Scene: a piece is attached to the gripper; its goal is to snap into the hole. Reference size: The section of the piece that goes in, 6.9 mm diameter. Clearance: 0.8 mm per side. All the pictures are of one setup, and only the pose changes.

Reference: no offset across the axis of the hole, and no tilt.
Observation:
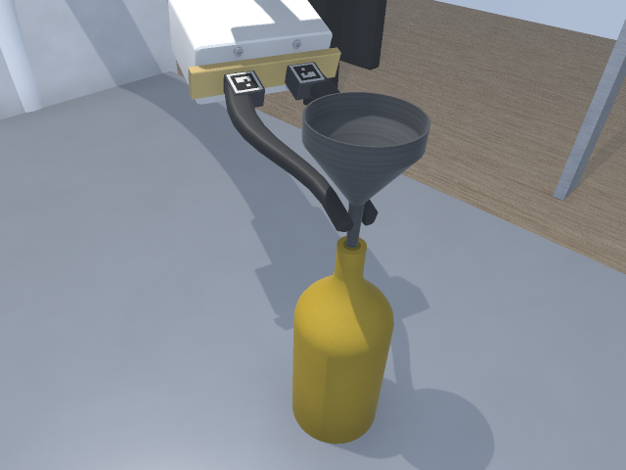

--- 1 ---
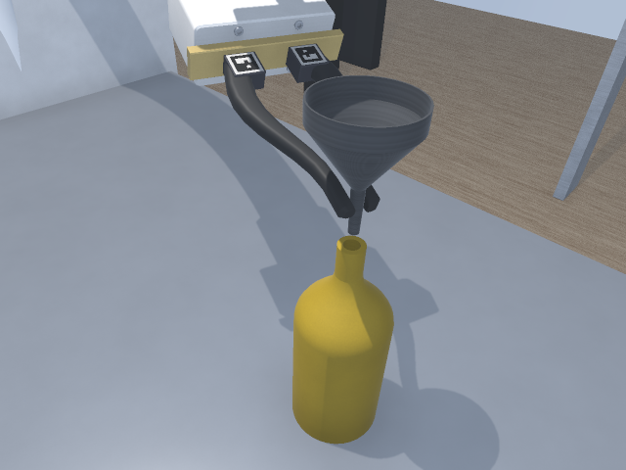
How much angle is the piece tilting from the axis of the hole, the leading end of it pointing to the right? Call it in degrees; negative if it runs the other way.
0
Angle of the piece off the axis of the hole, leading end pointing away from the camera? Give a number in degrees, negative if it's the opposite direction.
0
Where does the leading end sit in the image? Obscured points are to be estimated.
[353, 231]
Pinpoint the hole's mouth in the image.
[351, 244]

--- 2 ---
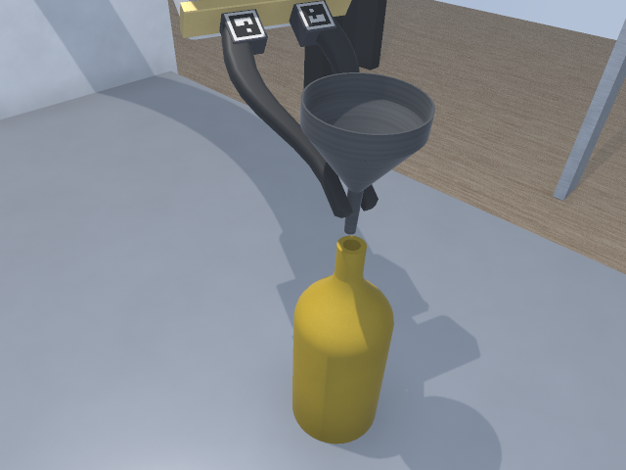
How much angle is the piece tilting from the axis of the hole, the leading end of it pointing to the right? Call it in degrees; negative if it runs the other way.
-1
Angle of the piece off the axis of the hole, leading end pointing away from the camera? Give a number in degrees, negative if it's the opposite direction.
3
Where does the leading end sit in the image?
[350, 230]
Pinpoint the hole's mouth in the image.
[351, 244]

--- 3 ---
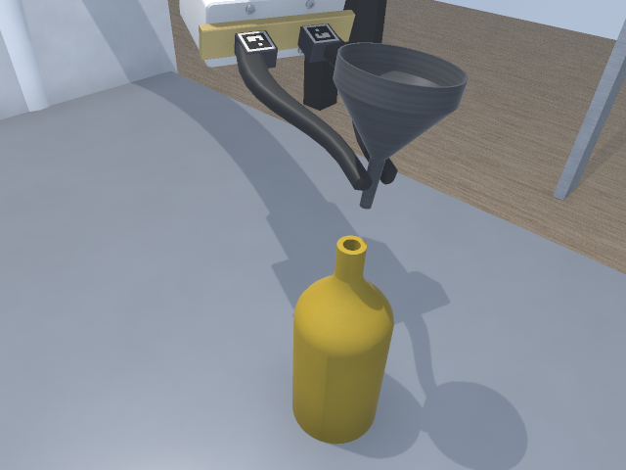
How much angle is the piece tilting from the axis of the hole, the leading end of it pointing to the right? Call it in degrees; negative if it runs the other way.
-6
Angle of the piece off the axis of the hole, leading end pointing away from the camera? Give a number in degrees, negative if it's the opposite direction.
-3
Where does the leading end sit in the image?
[365, 205]
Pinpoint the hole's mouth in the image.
[351, 244]

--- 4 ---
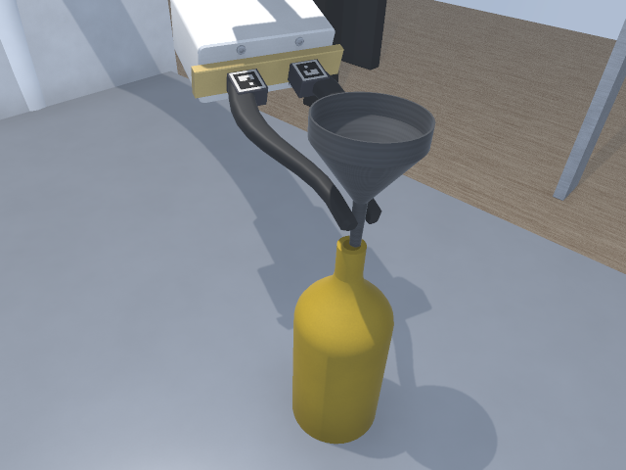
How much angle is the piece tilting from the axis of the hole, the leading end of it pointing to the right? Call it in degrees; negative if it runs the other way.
-1
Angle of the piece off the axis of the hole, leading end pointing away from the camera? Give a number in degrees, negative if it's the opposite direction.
-2
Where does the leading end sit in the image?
[355, 243]
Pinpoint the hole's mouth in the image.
[351, 244]

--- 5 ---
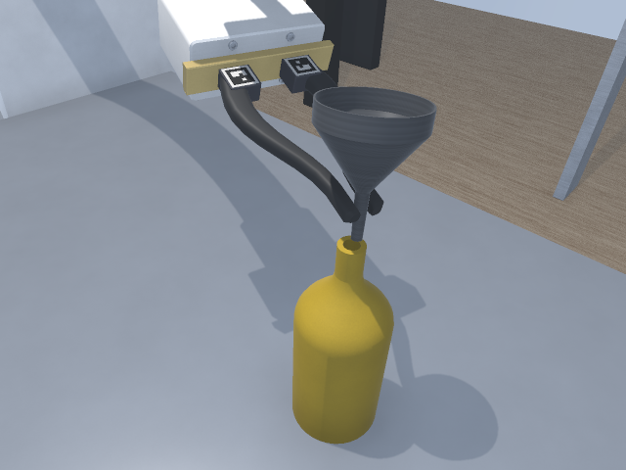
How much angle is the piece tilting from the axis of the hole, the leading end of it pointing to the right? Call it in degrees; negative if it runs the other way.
-1
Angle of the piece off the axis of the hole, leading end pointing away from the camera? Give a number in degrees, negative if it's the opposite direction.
-9
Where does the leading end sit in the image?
[356, 238]
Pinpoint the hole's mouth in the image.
[351, 244]
